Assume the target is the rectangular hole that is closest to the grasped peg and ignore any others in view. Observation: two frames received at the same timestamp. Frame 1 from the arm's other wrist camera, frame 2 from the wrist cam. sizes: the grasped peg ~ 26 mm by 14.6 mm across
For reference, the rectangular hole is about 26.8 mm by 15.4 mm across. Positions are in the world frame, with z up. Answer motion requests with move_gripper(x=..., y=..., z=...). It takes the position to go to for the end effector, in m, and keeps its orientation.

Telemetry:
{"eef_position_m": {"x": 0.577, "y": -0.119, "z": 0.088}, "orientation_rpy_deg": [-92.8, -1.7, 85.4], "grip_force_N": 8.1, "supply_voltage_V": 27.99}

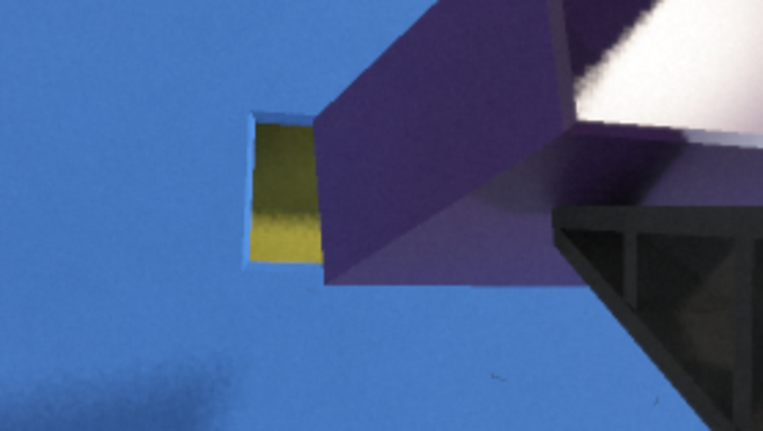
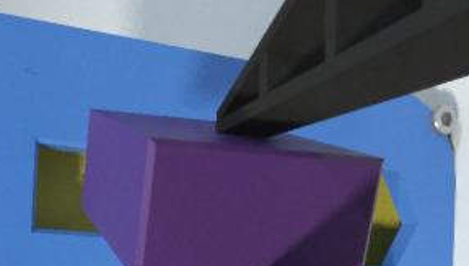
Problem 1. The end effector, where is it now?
{"x": 0.577, "y": -0.119, "z": 0.088}
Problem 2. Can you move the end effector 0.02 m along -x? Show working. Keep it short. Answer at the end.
Now at {"x": 0.577, "y": -0.119, "z": 0.088}
Move by {"x": -0.020, "y": 0.000, "z": 0.000}
x: 0.577 - 0.020 = 0.557
y: -0.119 + 0.000 = -0.119
z: 0.088 + 0.000 = 0.088
Answer: move_gripper(x=0.557, y=-0.119, z=0.088)
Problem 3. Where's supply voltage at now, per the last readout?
27.99 V
